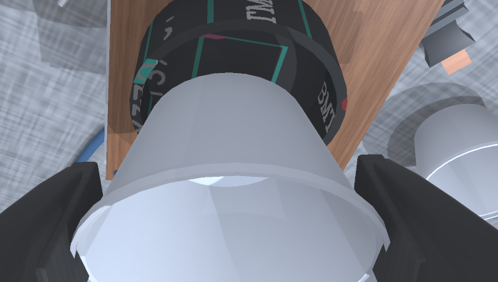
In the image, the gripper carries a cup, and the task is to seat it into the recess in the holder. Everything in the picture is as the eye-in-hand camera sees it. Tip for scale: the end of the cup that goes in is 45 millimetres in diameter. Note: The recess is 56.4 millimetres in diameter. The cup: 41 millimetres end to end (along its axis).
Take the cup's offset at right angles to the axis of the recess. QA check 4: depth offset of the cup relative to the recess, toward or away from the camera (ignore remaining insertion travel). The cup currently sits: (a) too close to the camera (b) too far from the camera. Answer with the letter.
b

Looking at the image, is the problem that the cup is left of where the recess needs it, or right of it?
It's left of it.
